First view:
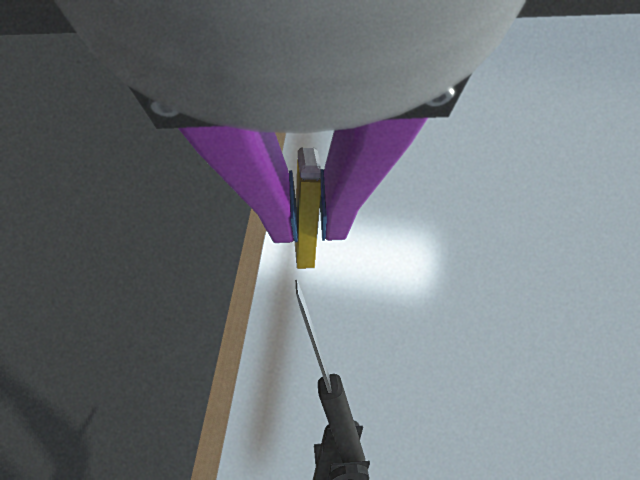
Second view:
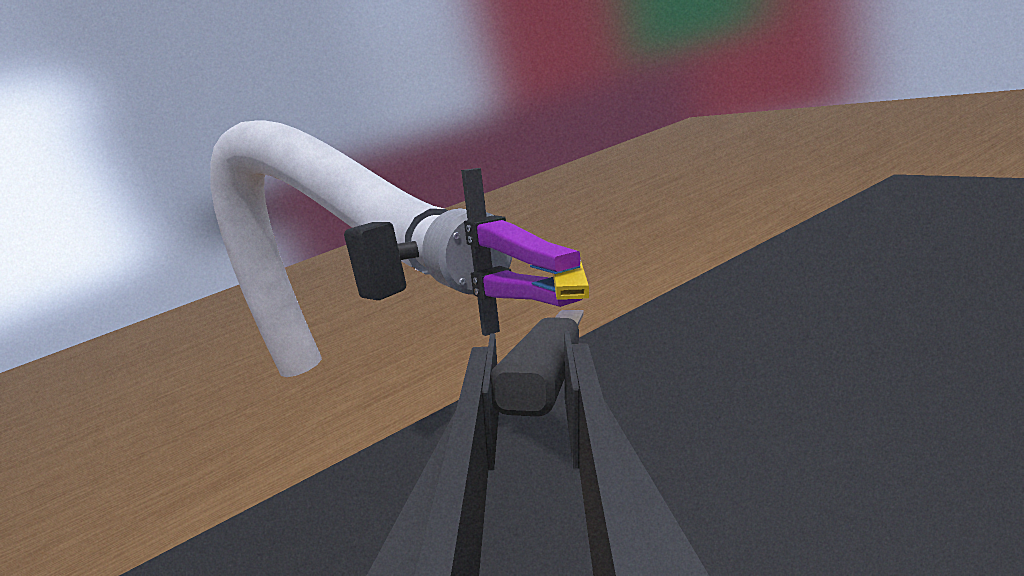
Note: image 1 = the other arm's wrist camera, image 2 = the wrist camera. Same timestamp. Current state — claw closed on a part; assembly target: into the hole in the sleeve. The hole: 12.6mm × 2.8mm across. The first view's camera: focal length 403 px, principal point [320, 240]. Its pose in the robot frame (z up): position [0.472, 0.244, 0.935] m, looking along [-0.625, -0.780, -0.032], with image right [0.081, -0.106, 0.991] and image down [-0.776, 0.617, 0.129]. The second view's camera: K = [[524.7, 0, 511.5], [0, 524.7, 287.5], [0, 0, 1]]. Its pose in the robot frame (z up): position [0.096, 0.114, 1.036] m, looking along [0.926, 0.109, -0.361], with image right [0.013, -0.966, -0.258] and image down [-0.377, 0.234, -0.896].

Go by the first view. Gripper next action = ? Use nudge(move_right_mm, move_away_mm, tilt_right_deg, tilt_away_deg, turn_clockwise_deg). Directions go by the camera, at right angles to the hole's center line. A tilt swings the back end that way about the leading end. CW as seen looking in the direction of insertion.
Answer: nudge(2.8, 1.5, -17, 8, 0)
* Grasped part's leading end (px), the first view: [296, 286]
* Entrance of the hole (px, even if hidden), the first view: [304, 254]
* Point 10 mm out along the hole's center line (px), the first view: [303, 272]
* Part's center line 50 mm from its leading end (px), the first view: [321, 362]
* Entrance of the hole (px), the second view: [572, 292]
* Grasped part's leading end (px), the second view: [573, 310]
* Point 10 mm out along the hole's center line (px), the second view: [574, 299]
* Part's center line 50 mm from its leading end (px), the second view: [562, 326]
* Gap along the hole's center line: 17.8 mm
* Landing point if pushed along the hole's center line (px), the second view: [570, 297]
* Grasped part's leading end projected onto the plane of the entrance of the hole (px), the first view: [297, 256]
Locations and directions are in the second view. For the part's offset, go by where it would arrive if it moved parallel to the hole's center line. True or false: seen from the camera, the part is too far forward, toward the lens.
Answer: False
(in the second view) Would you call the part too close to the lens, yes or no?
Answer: No
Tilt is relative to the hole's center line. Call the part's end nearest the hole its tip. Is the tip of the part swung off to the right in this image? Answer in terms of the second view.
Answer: Yes.
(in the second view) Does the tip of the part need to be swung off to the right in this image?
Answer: No.
